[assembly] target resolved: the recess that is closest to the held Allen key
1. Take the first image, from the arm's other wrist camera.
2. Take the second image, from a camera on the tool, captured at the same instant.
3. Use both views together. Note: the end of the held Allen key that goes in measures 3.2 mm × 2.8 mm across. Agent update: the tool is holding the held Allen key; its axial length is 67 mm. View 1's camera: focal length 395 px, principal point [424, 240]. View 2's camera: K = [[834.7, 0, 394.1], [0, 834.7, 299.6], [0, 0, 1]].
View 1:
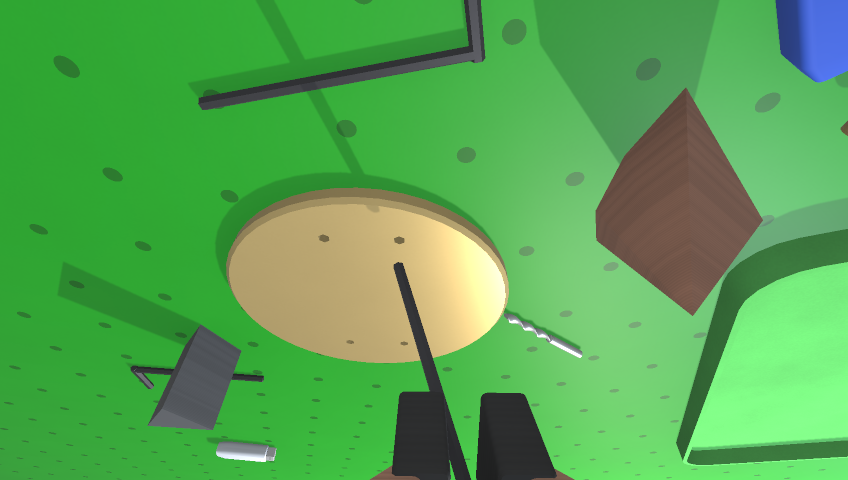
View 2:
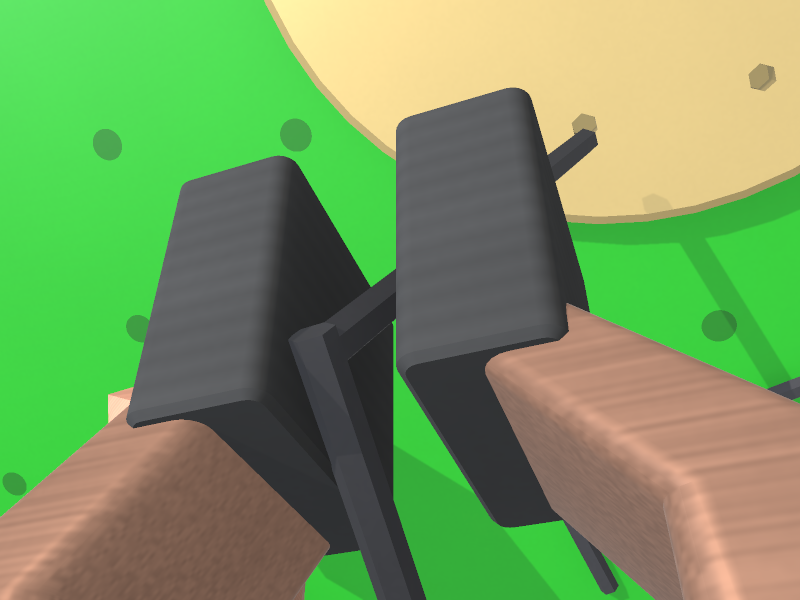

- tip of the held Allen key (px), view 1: [398, 265]
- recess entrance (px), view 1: [399, 240]
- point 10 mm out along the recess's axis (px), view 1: [397, 265]
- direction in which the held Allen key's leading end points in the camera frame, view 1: [-0.27, -0.72, 0.64]
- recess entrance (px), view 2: [584, 126]
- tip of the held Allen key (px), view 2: [586, 140]
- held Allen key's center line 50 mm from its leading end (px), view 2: [422, 271]
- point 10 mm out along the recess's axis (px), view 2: [587, 136]
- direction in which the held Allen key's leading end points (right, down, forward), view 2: [0.45, -0.36, 0.82]
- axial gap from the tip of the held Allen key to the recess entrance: 10.2 mm
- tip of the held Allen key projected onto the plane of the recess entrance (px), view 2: [583, 130]
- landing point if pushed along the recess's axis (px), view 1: [400, 239]
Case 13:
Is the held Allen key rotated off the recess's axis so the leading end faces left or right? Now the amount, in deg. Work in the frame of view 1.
left, 17°
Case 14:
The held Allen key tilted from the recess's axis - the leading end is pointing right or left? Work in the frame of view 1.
left
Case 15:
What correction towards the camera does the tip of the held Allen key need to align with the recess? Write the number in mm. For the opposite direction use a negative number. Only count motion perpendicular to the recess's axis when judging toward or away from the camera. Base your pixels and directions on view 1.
-0.5
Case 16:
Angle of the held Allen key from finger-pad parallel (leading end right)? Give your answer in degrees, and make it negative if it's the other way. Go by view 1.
-16
